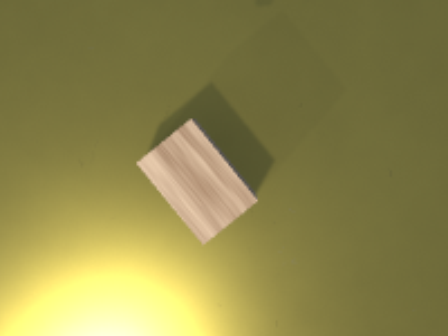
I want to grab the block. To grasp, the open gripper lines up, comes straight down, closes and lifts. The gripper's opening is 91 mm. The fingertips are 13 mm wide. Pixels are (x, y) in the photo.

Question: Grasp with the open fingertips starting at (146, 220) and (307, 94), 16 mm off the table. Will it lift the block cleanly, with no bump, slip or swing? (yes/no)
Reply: yes
